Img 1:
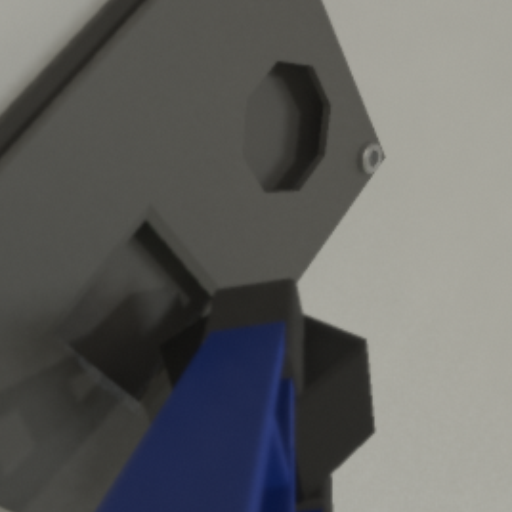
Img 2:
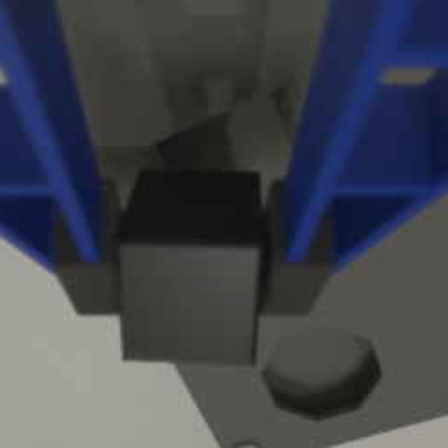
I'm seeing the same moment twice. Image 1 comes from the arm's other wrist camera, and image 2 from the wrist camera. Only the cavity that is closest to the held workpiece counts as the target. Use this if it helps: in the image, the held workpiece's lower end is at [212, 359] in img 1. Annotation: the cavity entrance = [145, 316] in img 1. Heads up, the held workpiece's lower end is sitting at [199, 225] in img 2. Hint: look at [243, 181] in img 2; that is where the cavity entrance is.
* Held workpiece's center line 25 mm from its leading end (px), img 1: [330, 420]
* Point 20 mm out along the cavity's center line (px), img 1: [230, 356]
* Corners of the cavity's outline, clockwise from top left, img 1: [149, 219], [218, 301], [142, 404], [56, 335]
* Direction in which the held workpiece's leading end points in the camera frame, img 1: [-0.73, -0.31, 0.61]
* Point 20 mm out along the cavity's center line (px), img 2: [243, 232]
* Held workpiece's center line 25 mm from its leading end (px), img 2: [188, 303]
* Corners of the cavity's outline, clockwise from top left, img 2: [152, 145], [285, 86], [329, 216], [207, 262]
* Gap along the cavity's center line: 11 mm
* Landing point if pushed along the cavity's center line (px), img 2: [203, 198]
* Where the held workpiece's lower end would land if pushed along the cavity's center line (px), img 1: [169, 339]
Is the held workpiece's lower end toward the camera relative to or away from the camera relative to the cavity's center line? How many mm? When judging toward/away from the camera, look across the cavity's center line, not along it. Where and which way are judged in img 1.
Away, 7 mm
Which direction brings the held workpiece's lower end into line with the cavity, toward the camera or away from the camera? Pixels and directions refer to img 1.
Toward
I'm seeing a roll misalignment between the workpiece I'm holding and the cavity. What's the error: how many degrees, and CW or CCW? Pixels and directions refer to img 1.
24° CW
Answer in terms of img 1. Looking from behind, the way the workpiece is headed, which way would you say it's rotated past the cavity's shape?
Clockwise.
